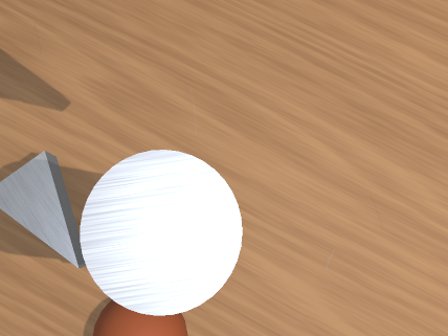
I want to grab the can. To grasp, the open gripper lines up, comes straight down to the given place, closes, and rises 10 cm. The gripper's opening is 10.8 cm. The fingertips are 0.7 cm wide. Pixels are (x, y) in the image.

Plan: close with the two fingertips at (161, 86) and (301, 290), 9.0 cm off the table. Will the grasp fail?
Yes.
